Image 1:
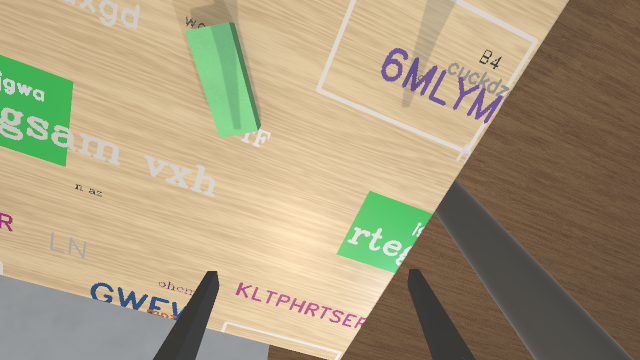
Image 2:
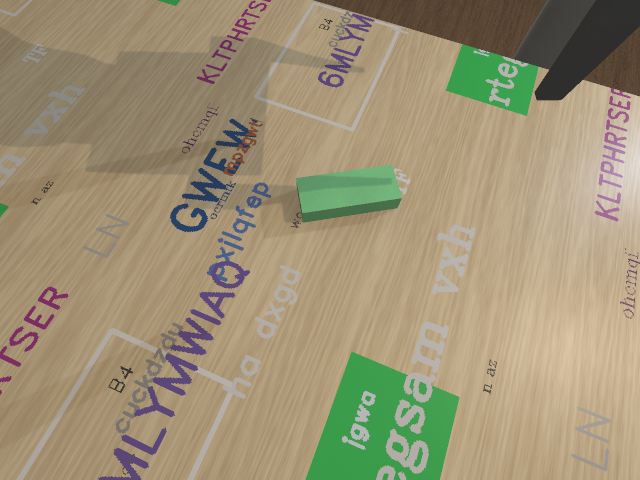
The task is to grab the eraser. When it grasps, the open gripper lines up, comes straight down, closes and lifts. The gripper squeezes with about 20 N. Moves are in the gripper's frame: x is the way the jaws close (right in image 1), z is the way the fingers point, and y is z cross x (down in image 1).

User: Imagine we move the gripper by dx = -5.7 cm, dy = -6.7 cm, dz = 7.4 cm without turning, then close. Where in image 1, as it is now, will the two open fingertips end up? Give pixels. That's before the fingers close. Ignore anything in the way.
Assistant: [133, 89] and [283, 89]

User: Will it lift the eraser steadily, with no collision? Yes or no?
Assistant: Yes

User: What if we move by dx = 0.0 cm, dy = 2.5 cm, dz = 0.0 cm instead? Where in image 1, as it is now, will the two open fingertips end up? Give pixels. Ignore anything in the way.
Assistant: [225, 320] and [401, 318]

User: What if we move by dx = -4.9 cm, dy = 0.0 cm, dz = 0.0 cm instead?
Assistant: [101, 279] and [294, 277]

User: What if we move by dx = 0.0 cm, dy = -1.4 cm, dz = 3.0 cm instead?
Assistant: [231, 213] and [395, 212]

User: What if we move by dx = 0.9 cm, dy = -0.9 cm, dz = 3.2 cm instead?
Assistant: [250, 220] and [411, 219]

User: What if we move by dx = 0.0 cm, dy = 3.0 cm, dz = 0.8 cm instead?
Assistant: [230, 315] and [396, 312]

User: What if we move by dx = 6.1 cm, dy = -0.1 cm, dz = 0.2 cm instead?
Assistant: [360, 271] and [544, 269]

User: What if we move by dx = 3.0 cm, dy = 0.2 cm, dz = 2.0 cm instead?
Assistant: [292, 252] and [457, 250]
